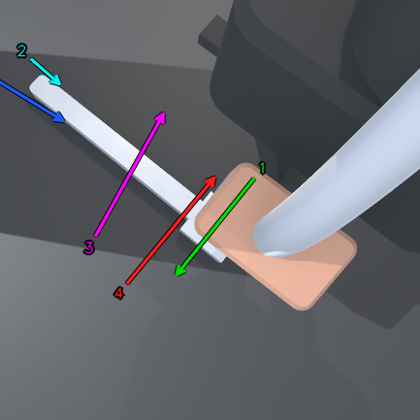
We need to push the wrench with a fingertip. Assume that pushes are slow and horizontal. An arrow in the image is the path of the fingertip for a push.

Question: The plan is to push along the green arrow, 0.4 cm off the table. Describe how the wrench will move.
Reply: It slides, and turns clockwise by about 35° (seen from above).

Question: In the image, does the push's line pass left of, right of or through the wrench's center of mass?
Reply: Right of it

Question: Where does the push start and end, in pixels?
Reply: From (253, 179) to (176, 274)
